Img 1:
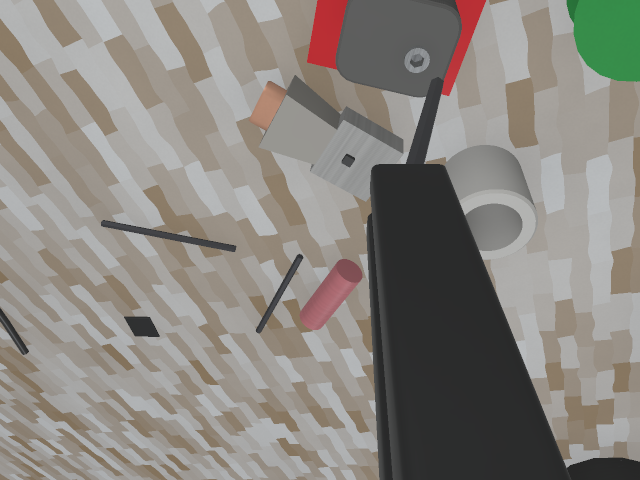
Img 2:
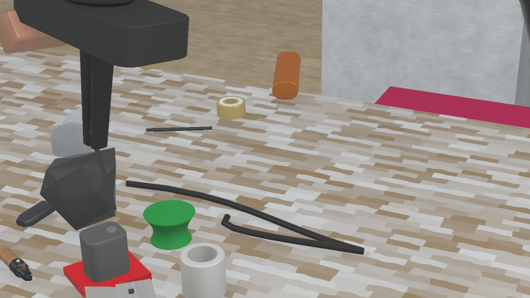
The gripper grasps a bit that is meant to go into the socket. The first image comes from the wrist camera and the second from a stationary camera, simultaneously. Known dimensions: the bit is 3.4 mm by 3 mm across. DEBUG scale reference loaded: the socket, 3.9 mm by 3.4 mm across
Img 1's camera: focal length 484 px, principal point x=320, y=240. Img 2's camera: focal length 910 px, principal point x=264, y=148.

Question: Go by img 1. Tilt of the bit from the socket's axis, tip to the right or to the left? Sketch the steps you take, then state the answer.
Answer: Tip at x=437, y=83
30 mm back along its center line: x=422, y=136
If it were straight, that would be at x=445, y=145
The difference has a component of 22.3 px to the left
At about 5.31 px/mm, that's 22.3 / 5.31 = 4.2 mm
Its tail end leans asin(4.2 / 30) = 8° that way, so its tip points to the right
=> Right
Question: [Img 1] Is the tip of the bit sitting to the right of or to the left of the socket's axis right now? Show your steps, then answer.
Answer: Tip at x=437, y=83, socket at x=417, y=60
Gap along the axis ≈ 14.1 mm
Pushed straight in, it lands at x=434, y=62
Its miss has a component of 17.0 px to the right
Scale that way ≈ 3.93 px/mm
Offset = 17.0 / 3.93 = 4.3 mm
=> Right
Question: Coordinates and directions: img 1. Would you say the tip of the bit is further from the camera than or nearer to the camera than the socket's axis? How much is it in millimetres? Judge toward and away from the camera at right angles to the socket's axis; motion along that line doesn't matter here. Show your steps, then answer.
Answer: Img 1: tip at x=437, y=83, socket at x=417, y=60
Img 2: tip at x=114, y=209, socket at x=111, y=228
Let g be the gap along the axis, d the offset away from img 1's camera, and s the offset to the right in img 1
s ≈ 4.3 mm
In img 1 it looks 5.8 mm out along the axis: 0.35 g + 0.94 d - 0.04 s = 5.8
In img 2 it looks 13.3 mm out along the axis: 0.86 g - 0.35 d + 0.36 s = 13.3
Solving: g = 14.1 mm, d = 1.1 mm
=> Further, 1.1 mm
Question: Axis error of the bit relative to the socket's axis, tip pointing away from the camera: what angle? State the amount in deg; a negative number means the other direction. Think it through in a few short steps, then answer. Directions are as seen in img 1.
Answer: Tip at x=437, y=83
30 mm back along its center line: x=422, y=136
If it were straight, that would be at x=445, y=145
The difference has a component of 11.1 px nearer to the camera
At about 4.56 px/mm, that's 11.1 / 4.56 = 2.4 mm
Its tail end leans asin(2.4 / 30) = 5° that way, so its tip points further from the camera
=> 5
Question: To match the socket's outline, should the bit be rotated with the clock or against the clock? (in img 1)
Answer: with
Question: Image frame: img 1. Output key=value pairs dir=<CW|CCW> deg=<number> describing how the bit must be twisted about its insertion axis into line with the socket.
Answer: dir=CW deg=11
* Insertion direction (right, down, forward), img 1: [0.13, -0.65, 0.75]
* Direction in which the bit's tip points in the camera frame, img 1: [0.28, -0.59, 0.76]
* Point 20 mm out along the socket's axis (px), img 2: x=108, y=204
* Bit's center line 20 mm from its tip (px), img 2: x=107, y=186
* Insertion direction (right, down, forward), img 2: [0.02, 0.90, 0.44]
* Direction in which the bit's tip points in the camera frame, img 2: [0.16, 0.85, 0.50]
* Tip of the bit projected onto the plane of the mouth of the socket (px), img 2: x=116, y=226
